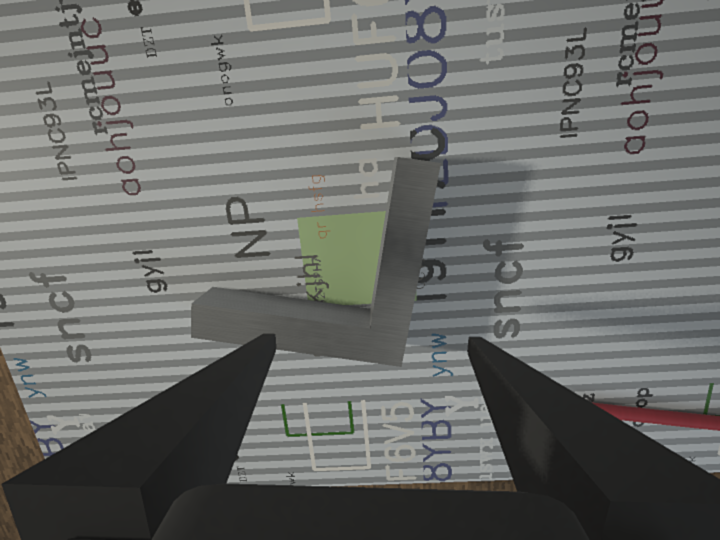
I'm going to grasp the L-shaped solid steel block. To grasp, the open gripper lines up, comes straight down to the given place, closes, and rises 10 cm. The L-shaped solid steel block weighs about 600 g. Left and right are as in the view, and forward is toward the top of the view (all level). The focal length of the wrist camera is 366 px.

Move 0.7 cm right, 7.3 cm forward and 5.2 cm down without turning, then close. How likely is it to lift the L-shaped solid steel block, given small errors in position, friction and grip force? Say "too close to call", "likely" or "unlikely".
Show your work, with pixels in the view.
Open fingertips: [311, 136] and [469, 135]
Their height above the table: 1.0 cm
Way in: clear.
Between the pads: nothing. They close 0.5 cm to the side of it.
Answer: unlikely

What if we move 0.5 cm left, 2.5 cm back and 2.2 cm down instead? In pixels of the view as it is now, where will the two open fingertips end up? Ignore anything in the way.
[282, 368] and [439, 371]

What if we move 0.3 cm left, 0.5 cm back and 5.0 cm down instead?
[296, 303] and [435, 305]

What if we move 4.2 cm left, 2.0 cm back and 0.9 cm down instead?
[183, 373] and [353, 376]

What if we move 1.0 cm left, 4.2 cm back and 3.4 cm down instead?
[279, 386] and [422, 389]

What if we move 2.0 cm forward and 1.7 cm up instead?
[257, 307] and [488, 310]

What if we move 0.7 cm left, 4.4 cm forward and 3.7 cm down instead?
[273, 206] and [436, 207]

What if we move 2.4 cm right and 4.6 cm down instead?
[349, 296] and [494, 298]
